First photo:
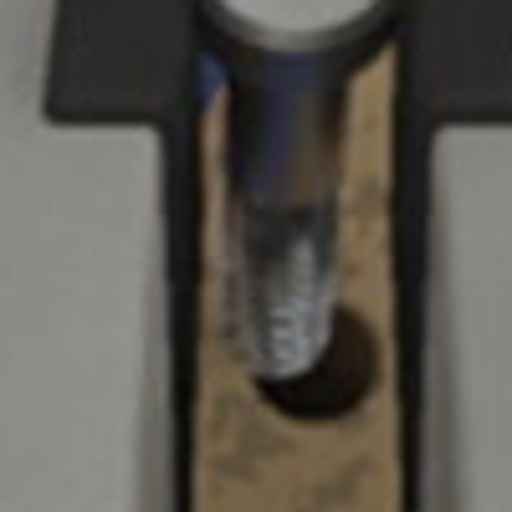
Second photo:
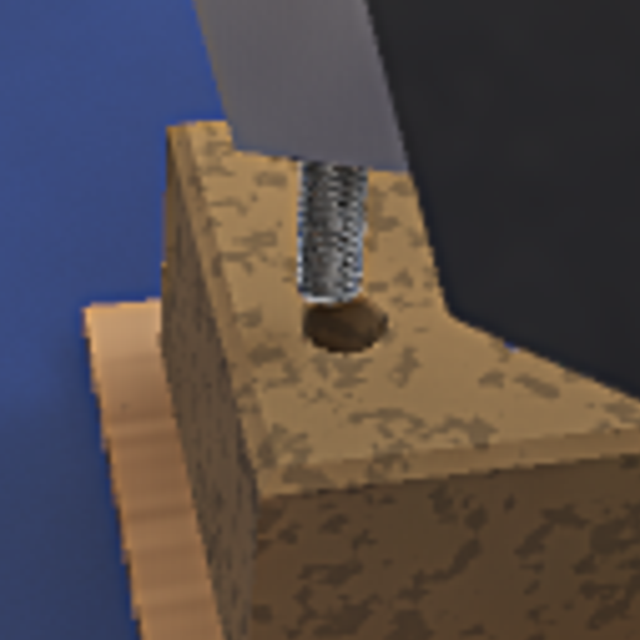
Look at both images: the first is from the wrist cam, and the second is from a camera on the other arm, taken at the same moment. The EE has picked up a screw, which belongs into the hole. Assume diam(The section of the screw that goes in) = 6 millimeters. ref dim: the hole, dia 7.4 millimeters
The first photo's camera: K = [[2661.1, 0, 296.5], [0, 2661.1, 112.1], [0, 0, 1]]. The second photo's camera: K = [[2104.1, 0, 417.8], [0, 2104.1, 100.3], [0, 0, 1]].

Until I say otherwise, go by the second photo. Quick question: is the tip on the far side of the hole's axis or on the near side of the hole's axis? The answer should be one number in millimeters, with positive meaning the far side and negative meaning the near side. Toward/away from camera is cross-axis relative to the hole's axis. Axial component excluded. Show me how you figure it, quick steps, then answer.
The second photo: tip at x=328, y=286, hole at x=342, y=322
The first photo: tip at x=273, y=328, hole at x=312, y=357
Let g be the gap along the axis, d the offset away from the second photo's camera, and s the offset to the right in the second photo
s ≈ -1.6 mm
In the second photo it looks 3.0 mm out along the axis: 0.74 g + 0.67 d = 3.0
In the first photo it looks -2.2 mm across the axis (right is positive): 0.63 d + 0.78 s = -2.2
Solving: g = 5.4 mm, d = -1.5 mm
Final answer: -1.5
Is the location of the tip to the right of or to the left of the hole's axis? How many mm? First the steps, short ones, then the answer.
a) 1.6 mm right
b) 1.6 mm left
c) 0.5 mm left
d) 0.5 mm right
Tip at x=328, y=286, hole at x=342, y=322
Gap along the axis ≈ 5.5 mm
Pushed straight in, it lands at x=323, y=331
Its miss has a component of 17.8 px left
Scale that way ≈ 11.01 px/mm
Offset = 17.8 / 11.01 = 1.6 mm
Final answer: b
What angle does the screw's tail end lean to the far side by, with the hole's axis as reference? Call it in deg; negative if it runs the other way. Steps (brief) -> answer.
Tip at x=328, y=286
10 mm back along its center line: x=332, y=193
If it were straight, that would be at x=336, y=199
The difference has a component of 5.5 px to the far side
At about 7.27 px/mm, that's 5.5 / 7.27 = 0.8 mm
Its tail end leans asin(0.8 / 10) = 5° that way, so its tip points to the near side
Final answer: 5
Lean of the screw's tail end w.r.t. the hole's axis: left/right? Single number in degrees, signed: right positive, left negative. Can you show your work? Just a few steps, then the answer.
Tip at x=328, y=286
10 mm back along its center line: x=332, y=193
If it were straight, that would be at x=336, y=199
The difference has a component of 4.5 px left
At about 11.59 px/mm, that's 4.5 / 11.59 = 0.4 mm
Its tail end leans asin(0.4 / 10) = 2° that way, so its tip points right
Final answer: -2
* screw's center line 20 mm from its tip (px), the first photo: x=283, y=167
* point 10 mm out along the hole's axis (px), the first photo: x=315, y=301
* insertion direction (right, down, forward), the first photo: [-0.01, 0.38, 0.92]
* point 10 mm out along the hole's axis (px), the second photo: x=351, y=238
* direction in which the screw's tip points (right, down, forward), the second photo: [-0.06, 0.85, 0.53]
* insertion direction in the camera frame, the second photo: [-0.10, 0.80, 0.59]
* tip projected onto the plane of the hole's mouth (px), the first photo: x=273, y=358
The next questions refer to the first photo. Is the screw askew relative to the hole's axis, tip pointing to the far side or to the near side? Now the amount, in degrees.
5 degrees to the near side
